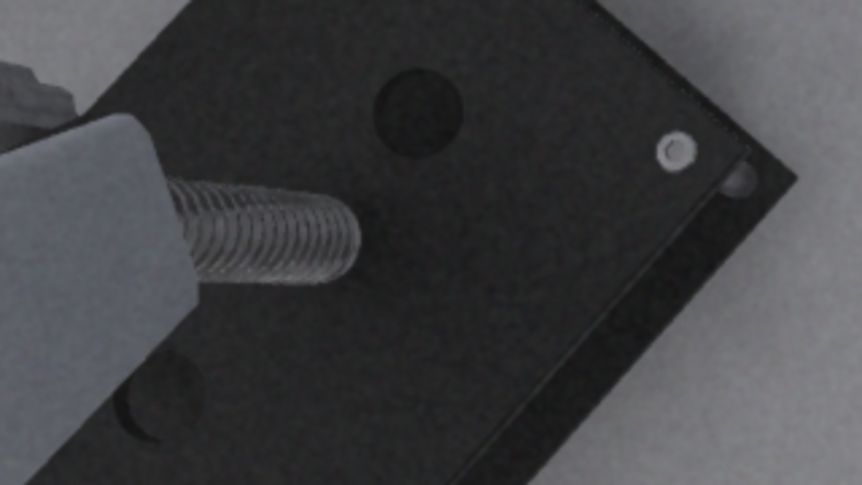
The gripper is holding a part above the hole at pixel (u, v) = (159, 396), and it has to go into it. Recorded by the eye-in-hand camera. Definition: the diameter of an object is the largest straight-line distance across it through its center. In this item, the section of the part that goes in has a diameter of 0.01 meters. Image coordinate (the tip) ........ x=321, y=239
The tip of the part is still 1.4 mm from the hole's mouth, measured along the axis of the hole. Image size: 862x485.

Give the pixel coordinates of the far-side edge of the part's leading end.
x=280, y=240
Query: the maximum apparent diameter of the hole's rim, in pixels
96 px
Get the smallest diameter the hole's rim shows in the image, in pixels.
90 px
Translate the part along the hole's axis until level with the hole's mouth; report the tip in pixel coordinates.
x=329, y=240
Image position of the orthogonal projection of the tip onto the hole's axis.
x=149, y=397
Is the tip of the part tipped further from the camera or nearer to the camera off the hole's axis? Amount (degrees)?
Nearer, 4.4 degrees
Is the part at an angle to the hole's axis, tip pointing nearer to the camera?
Yes
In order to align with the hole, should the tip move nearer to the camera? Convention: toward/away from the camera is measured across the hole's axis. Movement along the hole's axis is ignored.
No
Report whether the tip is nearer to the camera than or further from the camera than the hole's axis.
Nearer
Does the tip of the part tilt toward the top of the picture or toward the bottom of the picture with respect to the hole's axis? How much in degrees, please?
Up, 0.4 degrees
